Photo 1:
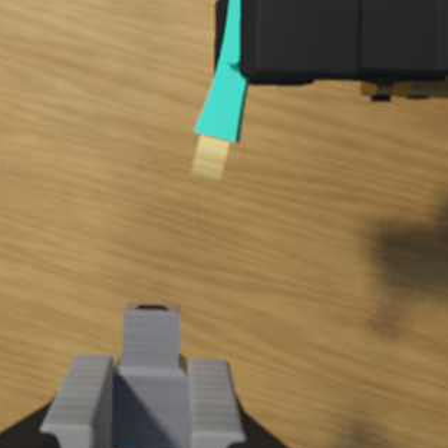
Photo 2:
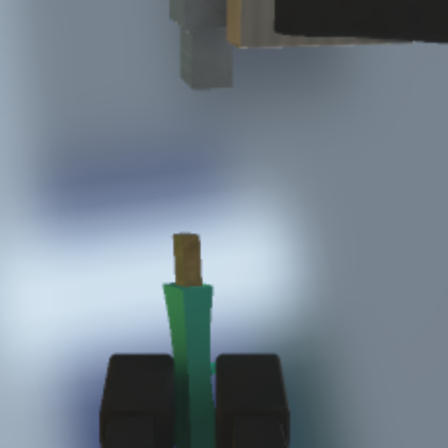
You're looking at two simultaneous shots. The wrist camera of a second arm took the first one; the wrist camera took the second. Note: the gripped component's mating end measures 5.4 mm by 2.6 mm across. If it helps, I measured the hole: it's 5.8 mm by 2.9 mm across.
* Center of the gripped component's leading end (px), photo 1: (205, 179)
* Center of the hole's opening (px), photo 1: (152, 307)
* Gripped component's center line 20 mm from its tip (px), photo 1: (233, 74)
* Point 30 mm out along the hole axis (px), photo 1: (155, 136)
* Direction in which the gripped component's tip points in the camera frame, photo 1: [-0.26, 0.97, -0.01]
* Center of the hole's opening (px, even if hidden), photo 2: (205, 84)
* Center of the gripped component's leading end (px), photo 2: (184, 234)
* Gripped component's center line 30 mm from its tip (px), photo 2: (194, 420)
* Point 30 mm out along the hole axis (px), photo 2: (205, 258)
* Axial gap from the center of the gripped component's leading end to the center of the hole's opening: 0.022 m
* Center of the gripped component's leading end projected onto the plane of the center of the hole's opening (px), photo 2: (184, 97)
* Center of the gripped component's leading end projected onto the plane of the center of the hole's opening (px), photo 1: (203, 301)

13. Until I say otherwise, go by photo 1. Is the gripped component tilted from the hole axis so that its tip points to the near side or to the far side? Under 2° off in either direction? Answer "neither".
neither

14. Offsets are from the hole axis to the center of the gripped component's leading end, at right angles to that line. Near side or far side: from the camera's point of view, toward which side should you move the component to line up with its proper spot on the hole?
Near side

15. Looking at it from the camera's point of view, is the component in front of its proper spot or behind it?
behind

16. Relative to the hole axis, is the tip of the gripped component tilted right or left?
Left

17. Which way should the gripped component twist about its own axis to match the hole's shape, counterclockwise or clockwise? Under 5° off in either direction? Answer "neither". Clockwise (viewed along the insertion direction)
Counterclockwise

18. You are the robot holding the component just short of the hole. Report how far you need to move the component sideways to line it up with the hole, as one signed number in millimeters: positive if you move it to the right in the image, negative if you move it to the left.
-9 mm

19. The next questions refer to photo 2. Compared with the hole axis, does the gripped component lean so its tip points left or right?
Left

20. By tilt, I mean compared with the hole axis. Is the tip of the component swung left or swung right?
It's swung left.
